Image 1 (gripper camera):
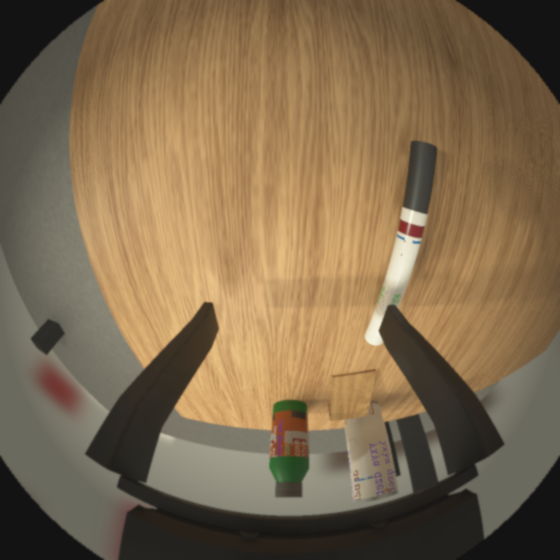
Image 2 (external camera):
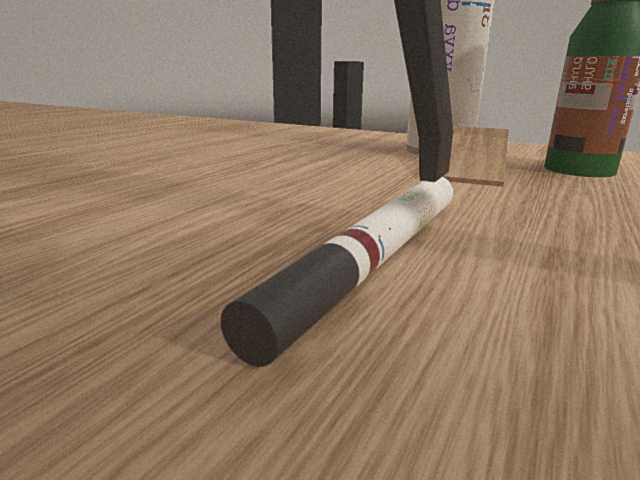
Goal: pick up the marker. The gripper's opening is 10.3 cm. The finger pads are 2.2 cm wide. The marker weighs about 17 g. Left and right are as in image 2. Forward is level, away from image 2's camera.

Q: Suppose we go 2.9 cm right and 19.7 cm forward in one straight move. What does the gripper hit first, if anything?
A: The bottle
